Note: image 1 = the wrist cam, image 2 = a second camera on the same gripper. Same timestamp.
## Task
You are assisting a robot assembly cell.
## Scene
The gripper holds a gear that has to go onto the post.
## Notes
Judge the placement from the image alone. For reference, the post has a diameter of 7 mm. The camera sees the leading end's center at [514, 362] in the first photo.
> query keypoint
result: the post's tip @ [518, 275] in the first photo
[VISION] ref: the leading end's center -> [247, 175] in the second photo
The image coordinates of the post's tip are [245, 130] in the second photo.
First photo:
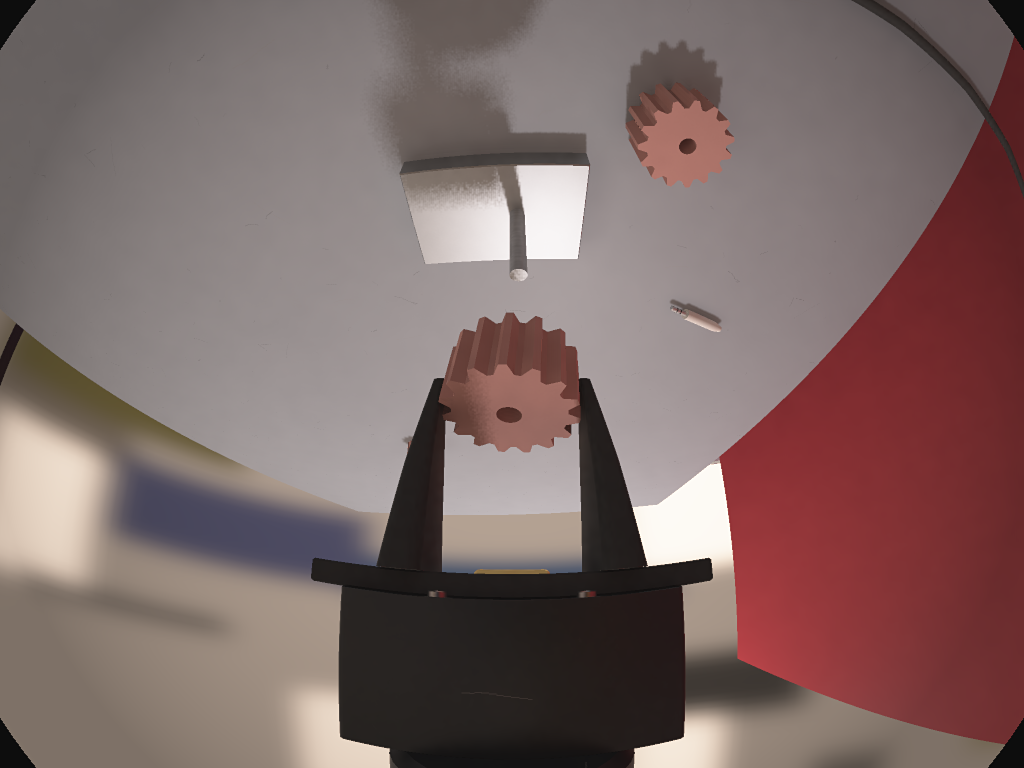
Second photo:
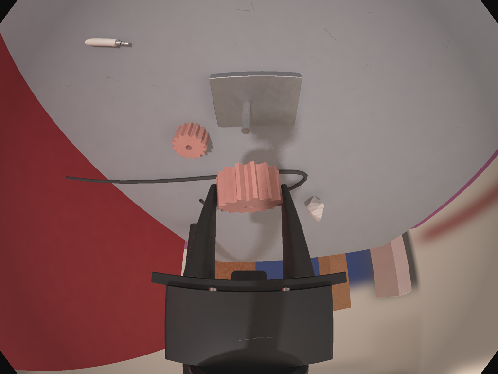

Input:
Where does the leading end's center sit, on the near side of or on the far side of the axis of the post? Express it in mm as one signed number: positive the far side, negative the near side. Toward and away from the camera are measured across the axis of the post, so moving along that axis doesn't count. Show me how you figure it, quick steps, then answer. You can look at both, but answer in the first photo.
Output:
The first photo: leading end at [514, 362], post at [518, 275]
The second photo: leading end at [247, 175], post at [245, 130]
Let g be the gap along the axis, d the offset away from the first photo's camera, and s the offset to the right in the first photo
s ≈ -1.8 mm
In the first photo it looks 27.8 mm out along the axis: 0.72 g + 0.69 d + 0.01 s = 27.8
In the second photo it looks 28.5 mm out along the axis: 0.65 g - 0.76 d + 0.04 s = 28.5
Solving: g = 41.0 mm, d = -2.5 mm
Final answer: -2.5

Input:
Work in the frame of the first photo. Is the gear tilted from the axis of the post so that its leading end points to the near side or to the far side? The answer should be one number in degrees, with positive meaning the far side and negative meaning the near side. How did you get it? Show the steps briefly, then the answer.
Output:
If it were straight, the gear would be seen about 59° from end-on
It's seen about 45° from end-on
Its back end leans 59 - 45 = 14° to the near side, so its leading end points to the far side
Final answer: 14
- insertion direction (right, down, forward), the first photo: [-0.01, -0.89, 0.46]
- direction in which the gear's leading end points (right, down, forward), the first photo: [0.08, -0.74, 0.66]
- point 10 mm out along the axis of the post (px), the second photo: [245, 139]
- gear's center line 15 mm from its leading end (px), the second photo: [249, 197]
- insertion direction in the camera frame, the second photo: [0.01, -0.84, 0.54]
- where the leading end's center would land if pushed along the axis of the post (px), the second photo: [248, 133]
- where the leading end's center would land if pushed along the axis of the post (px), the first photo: [513, 270]

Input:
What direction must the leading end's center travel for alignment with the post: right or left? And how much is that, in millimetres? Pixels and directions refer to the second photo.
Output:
1.9 mm left

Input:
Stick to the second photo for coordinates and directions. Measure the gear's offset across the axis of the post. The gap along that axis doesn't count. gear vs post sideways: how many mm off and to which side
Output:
1.9 mm, right
